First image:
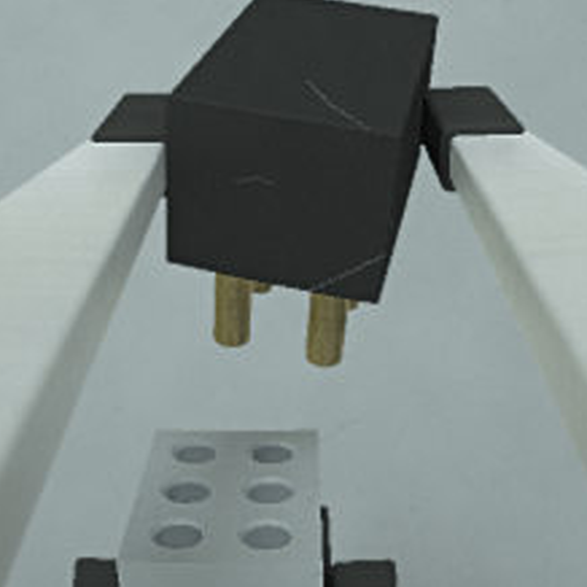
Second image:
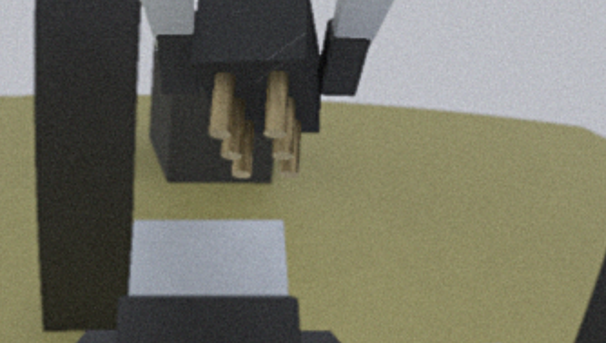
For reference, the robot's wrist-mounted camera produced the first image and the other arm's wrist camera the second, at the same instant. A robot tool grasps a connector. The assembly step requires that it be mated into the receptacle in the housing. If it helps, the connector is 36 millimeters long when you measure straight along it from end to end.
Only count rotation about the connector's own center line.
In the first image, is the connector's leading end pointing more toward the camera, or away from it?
Away

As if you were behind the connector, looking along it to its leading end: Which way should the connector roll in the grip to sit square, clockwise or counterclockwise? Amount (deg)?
14° counterclockwise

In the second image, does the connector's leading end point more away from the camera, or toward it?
Toward
